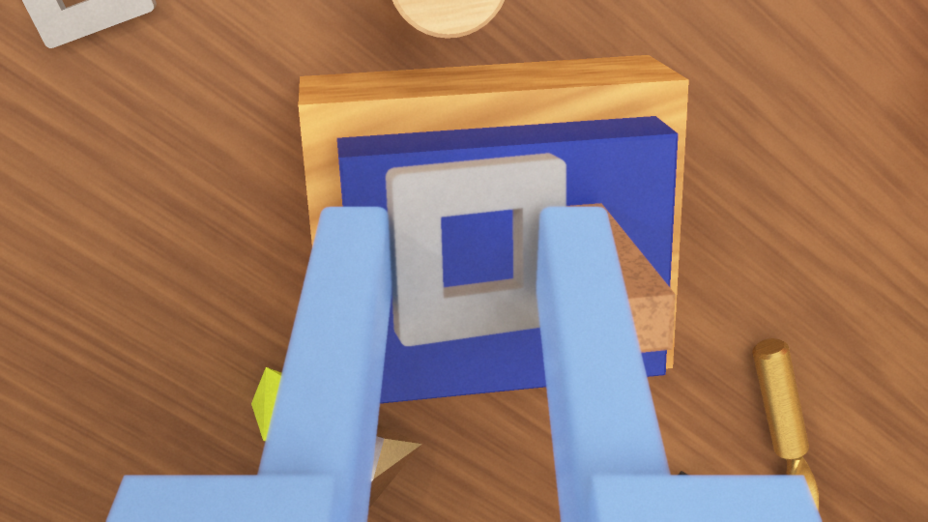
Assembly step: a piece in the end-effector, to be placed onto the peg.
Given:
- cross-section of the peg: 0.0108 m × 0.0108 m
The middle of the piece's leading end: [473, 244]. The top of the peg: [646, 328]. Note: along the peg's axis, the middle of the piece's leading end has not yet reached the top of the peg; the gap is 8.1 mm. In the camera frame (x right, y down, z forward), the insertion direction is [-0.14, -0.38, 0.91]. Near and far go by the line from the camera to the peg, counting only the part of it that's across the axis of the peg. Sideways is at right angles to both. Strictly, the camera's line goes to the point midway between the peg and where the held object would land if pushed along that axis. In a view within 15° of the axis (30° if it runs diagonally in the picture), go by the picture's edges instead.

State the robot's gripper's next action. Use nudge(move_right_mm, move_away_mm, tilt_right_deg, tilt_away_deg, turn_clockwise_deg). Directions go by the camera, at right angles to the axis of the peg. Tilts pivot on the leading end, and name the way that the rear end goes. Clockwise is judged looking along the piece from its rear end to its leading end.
nudge(17.6, 33.4, -10, -1, -1)
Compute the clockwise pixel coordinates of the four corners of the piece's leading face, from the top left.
[384, 168], [554, 152], [554, 313], [393, 336]
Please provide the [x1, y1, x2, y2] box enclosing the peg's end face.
[623, 305, 669, 351]
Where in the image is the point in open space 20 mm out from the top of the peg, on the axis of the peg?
[686, 385]
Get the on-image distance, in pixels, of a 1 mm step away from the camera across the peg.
4.9
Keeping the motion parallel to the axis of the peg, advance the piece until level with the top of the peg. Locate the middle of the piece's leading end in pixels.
[466, 226]
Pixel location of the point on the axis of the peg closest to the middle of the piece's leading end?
[661, 350]
